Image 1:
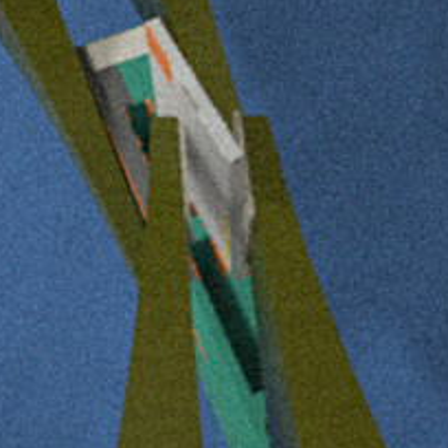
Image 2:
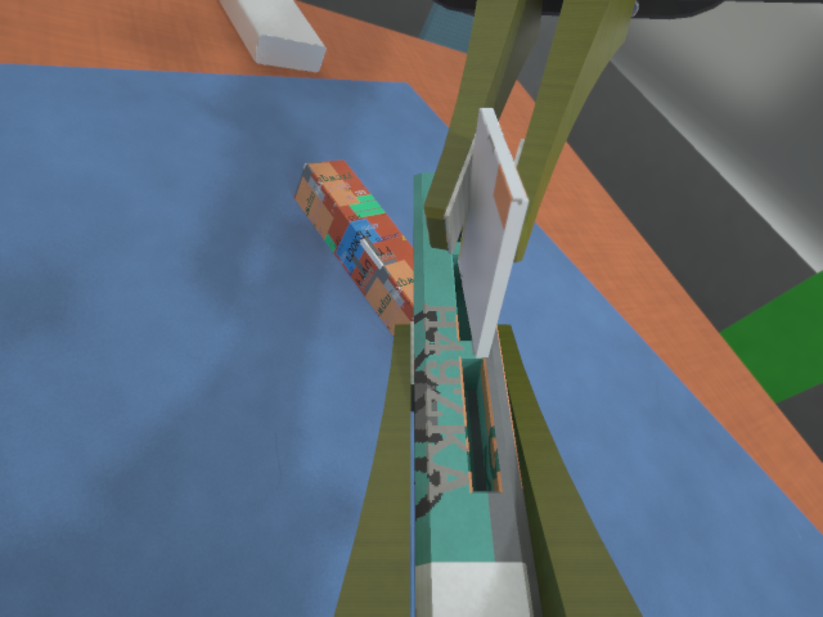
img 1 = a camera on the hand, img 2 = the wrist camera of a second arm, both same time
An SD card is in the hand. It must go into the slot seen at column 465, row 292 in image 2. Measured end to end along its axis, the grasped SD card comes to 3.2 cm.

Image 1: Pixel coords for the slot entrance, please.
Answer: (230,309)
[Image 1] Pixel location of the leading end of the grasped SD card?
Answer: (200,204)
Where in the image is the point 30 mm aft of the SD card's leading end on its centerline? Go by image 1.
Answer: (192,94)
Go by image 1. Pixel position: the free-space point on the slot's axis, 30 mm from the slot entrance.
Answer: (234,221)
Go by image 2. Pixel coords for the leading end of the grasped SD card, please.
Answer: (471,305)
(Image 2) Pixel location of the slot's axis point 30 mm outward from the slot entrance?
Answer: (480,175)
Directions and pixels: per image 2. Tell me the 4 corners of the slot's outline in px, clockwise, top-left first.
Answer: (452,253), (470,253), (481,339), (459,339)
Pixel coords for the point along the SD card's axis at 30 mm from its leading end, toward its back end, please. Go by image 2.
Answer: (498,160)
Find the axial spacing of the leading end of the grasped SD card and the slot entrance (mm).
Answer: 10.8 mm
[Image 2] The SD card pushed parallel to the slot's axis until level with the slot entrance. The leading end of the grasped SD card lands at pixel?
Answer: (466,340)
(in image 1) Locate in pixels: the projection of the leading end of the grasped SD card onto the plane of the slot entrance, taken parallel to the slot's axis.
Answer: (201,235)
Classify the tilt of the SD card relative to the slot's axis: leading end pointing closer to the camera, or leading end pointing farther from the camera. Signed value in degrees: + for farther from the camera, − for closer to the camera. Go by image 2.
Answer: -1
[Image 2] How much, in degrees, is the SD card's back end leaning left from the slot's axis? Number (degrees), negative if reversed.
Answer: -2
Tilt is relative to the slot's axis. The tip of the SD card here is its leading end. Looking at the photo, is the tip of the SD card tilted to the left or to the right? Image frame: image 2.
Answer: To the left.
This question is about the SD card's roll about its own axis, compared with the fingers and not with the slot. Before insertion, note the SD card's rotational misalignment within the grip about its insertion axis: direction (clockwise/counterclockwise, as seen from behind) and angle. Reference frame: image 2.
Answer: Counterclockwise, 23°
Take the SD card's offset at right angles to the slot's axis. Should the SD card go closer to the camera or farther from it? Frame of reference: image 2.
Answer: Farther
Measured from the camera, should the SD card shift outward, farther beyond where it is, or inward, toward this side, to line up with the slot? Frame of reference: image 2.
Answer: Outward
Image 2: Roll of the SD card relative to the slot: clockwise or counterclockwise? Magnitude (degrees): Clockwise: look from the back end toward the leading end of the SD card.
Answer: counterclockwise, 4°
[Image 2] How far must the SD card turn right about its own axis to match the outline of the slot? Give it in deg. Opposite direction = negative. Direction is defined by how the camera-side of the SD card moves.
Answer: -4
